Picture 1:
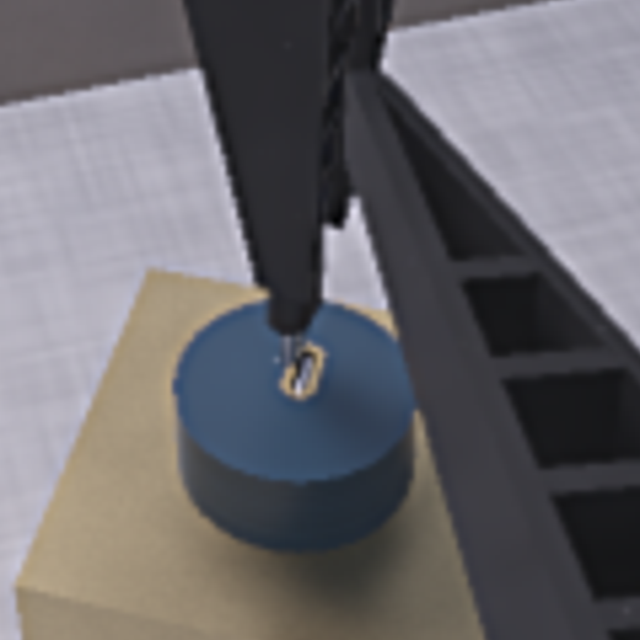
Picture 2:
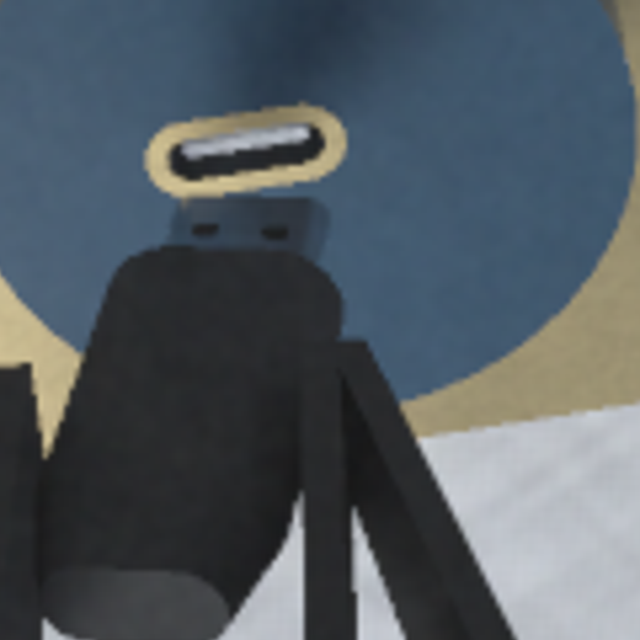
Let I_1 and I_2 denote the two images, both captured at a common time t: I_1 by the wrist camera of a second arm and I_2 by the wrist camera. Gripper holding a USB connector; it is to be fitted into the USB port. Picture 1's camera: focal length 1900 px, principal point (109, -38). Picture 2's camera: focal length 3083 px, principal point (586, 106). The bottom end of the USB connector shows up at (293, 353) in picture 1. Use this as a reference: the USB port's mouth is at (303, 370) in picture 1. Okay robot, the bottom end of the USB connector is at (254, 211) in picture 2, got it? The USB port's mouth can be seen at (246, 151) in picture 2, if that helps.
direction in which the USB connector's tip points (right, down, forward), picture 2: [0.10, -0.58, 0.81]
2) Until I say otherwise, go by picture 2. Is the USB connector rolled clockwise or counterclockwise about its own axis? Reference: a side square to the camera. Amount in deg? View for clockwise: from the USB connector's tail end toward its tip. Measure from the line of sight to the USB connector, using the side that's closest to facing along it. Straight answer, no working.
19° counterclockwise
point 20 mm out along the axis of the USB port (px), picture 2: (247, 383)
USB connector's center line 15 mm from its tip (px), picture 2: (197, 398)
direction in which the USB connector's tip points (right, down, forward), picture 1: [0.01, 0.91, 0.41]
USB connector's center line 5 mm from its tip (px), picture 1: (294, 325)
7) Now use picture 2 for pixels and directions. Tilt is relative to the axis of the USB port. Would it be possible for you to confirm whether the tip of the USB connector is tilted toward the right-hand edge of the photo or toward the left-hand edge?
It is tilted toward the right-hand edge.
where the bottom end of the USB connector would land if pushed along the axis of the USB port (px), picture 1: (293, 369)
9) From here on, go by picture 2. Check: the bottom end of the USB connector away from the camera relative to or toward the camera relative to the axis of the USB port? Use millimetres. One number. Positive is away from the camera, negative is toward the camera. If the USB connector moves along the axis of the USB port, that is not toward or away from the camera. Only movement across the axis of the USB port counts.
1.5
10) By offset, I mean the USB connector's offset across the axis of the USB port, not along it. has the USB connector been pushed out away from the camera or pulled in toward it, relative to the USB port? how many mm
pushed out away from the camera, 1.5 mm
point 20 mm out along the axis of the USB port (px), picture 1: (303, 274)
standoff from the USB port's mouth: 3.5 mm
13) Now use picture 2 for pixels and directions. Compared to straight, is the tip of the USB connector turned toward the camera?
Yes
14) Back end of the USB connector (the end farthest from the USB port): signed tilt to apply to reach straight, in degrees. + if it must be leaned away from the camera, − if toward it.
-3°
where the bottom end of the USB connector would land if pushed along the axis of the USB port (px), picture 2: (253, 174)
